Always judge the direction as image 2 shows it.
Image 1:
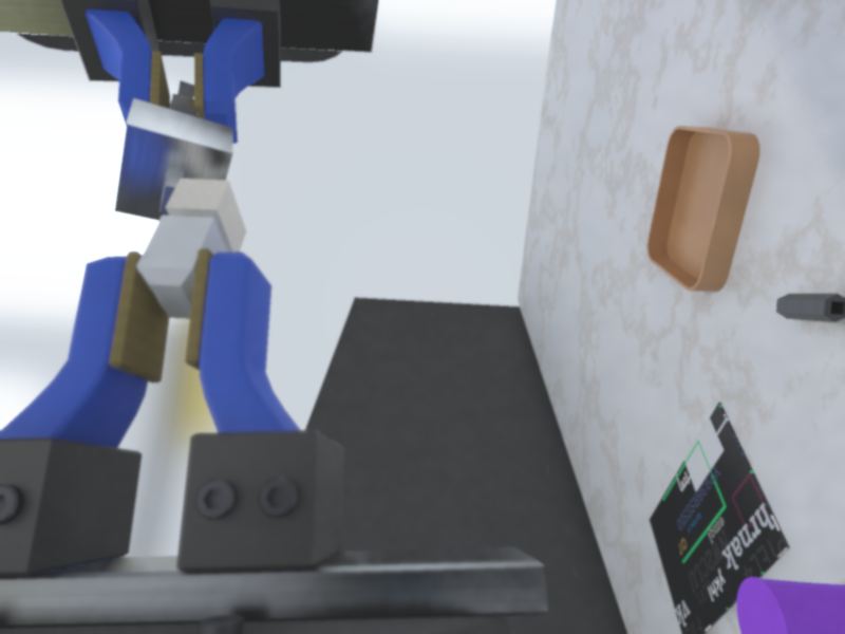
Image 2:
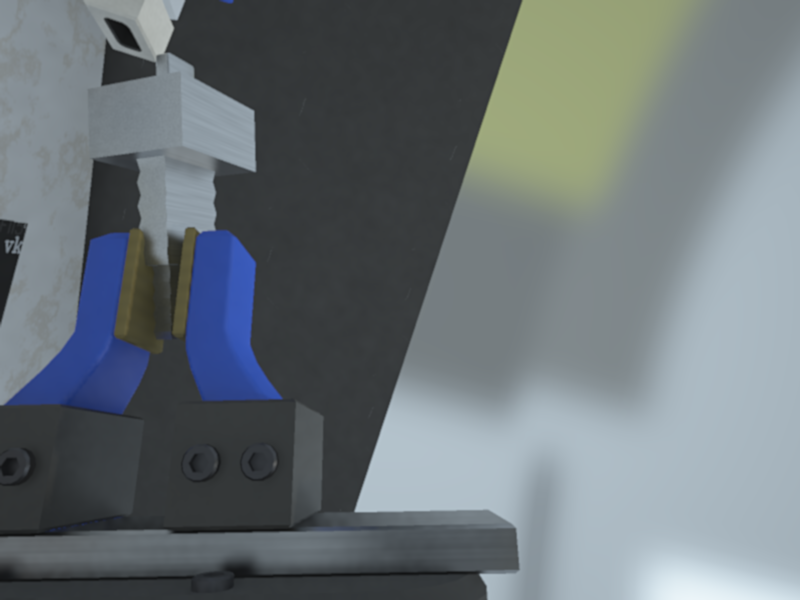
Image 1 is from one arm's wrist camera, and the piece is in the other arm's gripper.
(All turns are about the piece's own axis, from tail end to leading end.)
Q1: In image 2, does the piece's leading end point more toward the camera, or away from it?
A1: away
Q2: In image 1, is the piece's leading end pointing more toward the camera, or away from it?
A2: toward
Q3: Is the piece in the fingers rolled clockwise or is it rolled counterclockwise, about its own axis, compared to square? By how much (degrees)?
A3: counterclockwise, 18°
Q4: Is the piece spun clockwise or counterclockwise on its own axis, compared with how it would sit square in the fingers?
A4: counterclockwise
